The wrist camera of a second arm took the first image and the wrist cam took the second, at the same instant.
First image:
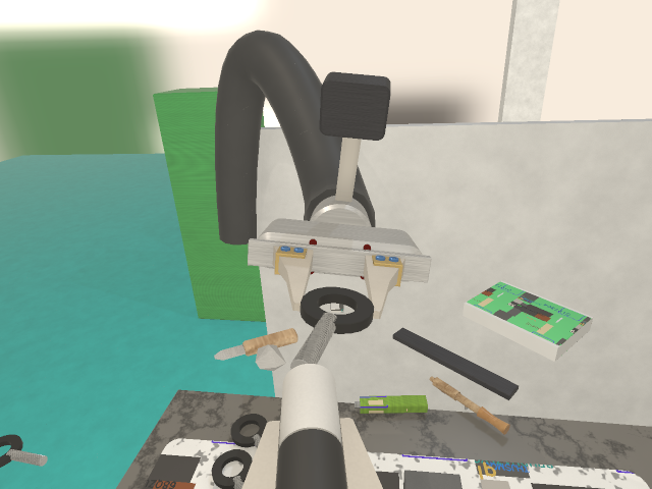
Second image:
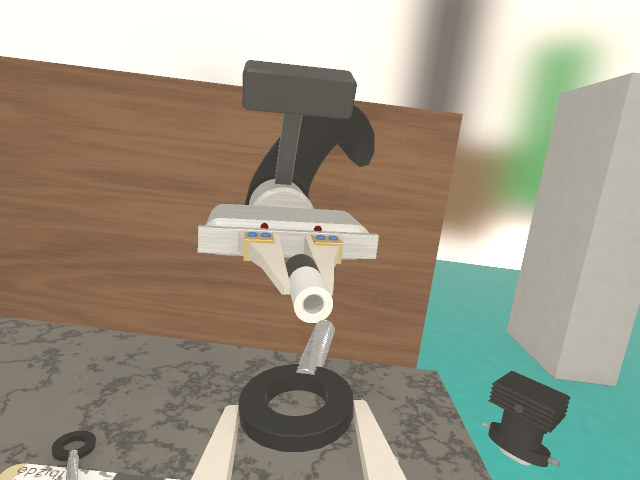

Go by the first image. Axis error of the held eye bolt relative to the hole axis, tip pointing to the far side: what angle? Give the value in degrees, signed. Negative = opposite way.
-1.1

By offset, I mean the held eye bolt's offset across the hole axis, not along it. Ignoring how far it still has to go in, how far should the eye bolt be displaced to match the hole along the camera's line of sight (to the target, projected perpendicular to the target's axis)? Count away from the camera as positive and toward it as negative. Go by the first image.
-4 mm

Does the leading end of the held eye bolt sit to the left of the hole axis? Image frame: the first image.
Yes
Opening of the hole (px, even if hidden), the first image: x=309, y=385
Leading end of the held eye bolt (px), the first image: x=300, y=369
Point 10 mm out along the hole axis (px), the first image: x=308, y=365
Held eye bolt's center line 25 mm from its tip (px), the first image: x=323, y=332
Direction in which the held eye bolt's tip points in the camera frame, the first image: [-0.30, 0.33, -0.90]
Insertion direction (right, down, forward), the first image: [0.05, 0.36, -0.93]
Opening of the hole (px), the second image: x=313, y=305
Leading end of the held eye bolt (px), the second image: x=325, y=328
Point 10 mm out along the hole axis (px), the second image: x=317, y=315
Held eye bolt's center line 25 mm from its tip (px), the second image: x=311, y=363
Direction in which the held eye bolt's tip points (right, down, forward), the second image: [0.19, -0.26, 0.95]
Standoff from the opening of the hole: 13 mm
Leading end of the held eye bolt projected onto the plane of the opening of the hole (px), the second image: x=319, y=314
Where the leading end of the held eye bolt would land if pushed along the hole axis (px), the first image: x=300, y=396

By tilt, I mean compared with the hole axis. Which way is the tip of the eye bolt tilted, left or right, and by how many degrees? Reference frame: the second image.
Right, 19.2 degrees

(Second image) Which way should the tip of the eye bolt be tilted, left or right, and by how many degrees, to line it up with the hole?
Left, 19.2 degrees

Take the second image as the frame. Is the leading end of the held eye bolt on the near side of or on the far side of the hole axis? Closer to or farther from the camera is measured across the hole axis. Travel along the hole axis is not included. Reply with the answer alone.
Far side
